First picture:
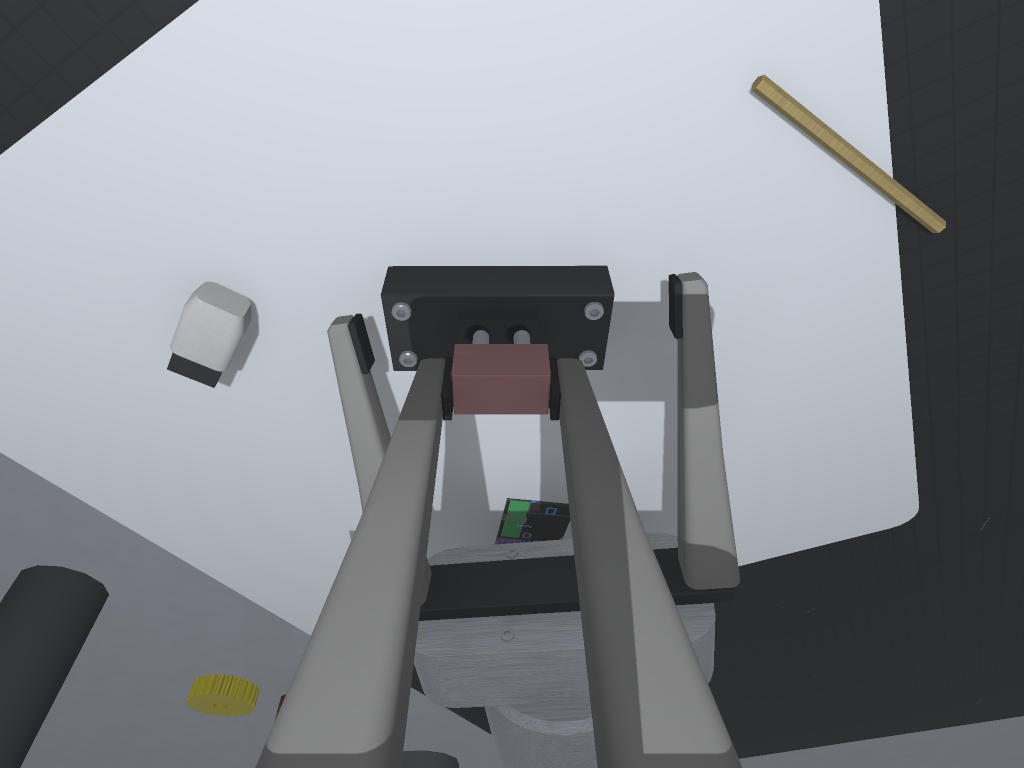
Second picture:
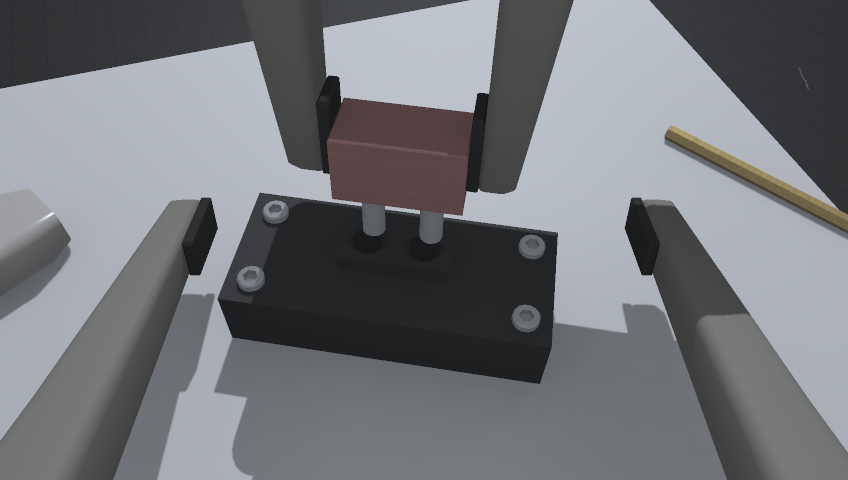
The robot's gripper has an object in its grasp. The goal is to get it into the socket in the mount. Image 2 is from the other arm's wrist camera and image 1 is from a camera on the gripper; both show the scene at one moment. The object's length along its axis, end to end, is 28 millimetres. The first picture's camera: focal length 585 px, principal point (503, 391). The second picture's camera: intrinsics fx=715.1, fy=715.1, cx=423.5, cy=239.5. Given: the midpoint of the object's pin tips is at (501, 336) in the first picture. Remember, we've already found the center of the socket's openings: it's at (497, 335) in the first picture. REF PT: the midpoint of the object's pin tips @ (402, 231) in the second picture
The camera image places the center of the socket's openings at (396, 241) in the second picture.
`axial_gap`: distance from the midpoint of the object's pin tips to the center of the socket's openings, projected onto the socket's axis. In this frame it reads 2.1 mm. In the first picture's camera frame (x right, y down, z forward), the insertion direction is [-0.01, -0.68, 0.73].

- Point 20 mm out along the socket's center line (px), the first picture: (497, 380)
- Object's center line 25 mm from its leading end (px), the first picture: (501, 388)
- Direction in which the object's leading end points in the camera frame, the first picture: [0.00, -0.62, 0.79]
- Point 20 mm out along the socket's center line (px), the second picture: (395, 177)
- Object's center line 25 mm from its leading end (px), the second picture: (403, 138)
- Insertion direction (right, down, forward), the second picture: [-0.02, 0.61, 0.79]
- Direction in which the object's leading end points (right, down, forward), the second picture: [-0.03, 0.67, 0.74]
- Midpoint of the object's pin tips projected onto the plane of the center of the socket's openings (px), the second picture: (402, 238)
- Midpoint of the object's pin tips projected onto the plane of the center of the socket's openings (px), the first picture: (501, 332)

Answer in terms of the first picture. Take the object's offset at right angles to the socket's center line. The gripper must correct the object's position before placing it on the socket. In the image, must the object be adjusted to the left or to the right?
To the left

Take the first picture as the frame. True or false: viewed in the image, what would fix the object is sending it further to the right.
False

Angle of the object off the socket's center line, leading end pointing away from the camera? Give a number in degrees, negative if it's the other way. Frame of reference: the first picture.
5

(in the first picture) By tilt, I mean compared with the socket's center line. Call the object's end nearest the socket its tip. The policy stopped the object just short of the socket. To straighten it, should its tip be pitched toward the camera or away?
Its tip should be pitched toward the camera.

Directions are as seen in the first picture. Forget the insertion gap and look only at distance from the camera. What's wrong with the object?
Too close to the camera.

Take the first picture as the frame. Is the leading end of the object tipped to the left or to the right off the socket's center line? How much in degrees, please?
0°
